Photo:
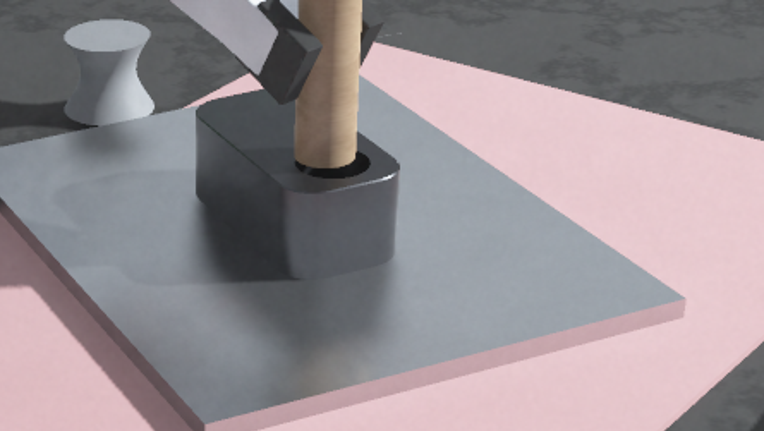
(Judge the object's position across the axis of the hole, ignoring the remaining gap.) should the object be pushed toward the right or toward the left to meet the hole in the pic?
toward the right
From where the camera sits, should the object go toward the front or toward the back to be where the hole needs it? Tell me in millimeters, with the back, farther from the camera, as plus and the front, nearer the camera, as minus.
-2.4 mm
